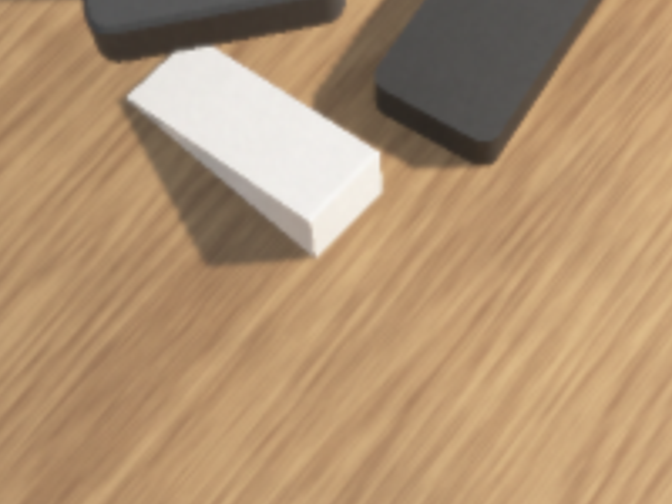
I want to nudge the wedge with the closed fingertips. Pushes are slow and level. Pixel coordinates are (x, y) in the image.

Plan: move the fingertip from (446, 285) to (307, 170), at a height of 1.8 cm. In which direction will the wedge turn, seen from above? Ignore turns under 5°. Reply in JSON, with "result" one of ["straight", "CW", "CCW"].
{"result": "straight"}
